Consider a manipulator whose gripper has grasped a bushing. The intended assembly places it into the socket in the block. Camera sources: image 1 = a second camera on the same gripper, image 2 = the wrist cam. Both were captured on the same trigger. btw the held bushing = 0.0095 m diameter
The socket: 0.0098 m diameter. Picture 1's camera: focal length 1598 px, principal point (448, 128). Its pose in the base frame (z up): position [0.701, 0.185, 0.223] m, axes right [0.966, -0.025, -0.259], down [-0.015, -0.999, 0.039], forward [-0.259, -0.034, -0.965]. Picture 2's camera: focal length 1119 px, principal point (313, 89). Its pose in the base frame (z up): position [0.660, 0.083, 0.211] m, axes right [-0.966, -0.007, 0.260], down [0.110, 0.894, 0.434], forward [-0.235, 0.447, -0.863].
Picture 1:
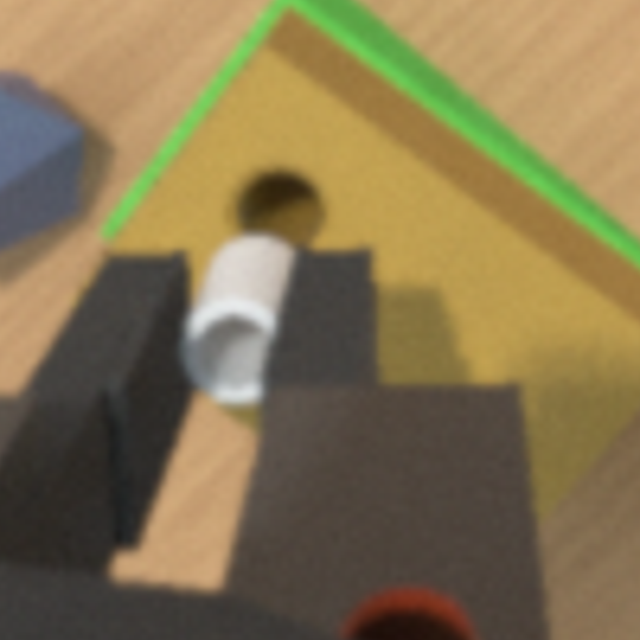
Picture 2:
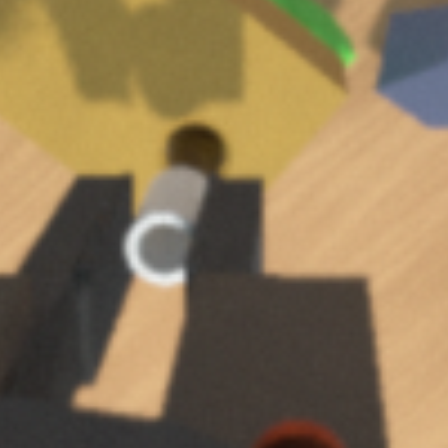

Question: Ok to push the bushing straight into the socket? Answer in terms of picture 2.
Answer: Yes. It's lined up and straight, so slide it straight in.
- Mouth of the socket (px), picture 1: (279, 216)
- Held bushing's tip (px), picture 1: (257, 284)
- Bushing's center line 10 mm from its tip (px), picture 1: (244, 322)
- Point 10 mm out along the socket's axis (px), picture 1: (269, 245)
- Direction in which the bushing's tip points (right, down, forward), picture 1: [0.00, -0.25, 0.97]
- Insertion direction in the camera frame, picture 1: [0.00, -0.25, 0.97]
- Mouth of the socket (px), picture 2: (194, 154)
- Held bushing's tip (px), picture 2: (180, 200)
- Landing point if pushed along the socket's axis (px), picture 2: (194, 153)
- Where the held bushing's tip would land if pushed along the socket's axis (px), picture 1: (279, 217)
